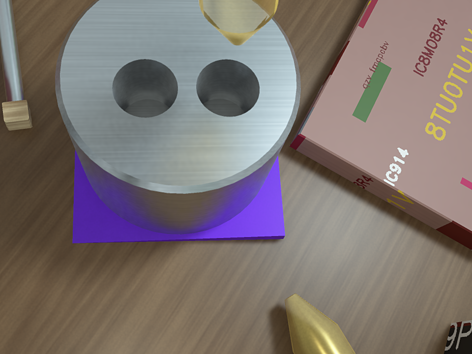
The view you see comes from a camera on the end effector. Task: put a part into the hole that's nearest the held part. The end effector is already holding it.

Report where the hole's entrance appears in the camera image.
[228, 87]

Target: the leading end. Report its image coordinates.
[237, 37]

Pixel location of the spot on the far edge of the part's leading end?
[239, 30]

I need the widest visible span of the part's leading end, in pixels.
18

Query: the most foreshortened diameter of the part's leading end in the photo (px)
15

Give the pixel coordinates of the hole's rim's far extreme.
[233, 60]

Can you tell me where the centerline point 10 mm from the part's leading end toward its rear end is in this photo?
[238, 14]

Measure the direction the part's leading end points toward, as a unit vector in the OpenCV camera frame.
[-0.01, 0.32, 0.95]

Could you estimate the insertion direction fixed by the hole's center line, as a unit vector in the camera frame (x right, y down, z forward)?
[-0.11, 0.32, 0.94]

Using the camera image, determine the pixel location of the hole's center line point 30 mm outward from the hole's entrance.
[239, 31]

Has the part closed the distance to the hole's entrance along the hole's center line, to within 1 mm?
no

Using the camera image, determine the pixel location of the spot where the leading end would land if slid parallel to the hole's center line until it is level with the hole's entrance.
[227, 85]

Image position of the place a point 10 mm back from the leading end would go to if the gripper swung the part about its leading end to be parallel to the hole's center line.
[242, 14]

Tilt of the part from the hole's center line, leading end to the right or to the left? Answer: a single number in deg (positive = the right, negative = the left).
6

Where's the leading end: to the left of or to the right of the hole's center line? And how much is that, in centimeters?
0.03 cm left

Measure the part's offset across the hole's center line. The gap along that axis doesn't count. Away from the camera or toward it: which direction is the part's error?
Away from the camera.

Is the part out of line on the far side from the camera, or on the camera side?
On the far side from the camera, 0.8 mm.

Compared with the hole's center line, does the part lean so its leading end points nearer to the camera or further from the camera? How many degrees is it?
1° further
